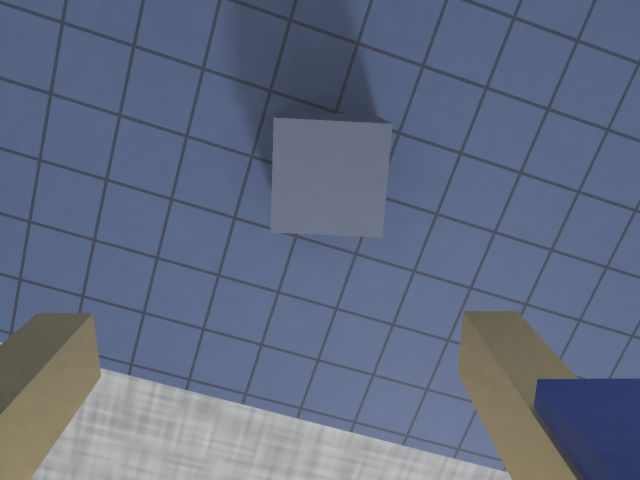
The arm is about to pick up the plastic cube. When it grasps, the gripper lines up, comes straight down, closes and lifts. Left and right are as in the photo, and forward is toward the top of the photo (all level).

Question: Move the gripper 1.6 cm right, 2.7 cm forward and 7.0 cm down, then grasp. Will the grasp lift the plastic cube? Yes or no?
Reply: Yes
